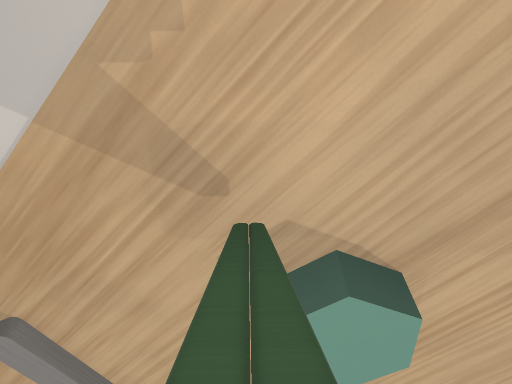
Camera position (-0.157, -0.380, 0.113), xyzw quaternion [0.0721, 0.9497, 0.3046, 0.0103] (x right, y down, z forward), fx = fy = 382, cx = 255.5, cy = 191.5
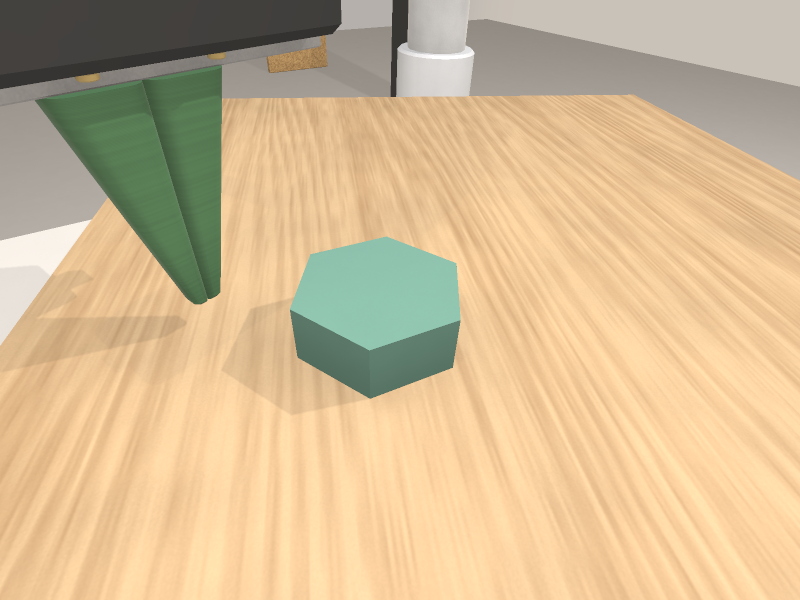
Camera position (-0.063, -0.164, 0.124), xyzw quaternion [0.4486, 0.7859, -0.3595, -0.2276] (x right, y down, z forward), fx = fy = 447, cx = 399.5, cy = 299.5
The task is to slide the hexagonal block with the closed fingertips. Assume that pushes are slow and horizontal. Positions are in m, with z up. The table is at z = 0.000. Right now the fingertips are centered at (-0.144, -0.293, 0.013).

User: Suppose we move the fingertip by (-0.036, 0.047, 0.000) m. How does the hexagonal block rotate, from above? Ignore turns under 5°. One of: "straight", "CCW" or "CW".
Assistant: CW

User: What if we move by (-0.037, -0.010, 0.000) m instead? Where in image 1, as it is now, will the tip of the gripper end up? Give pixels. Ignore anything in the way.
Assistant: (356, 192)
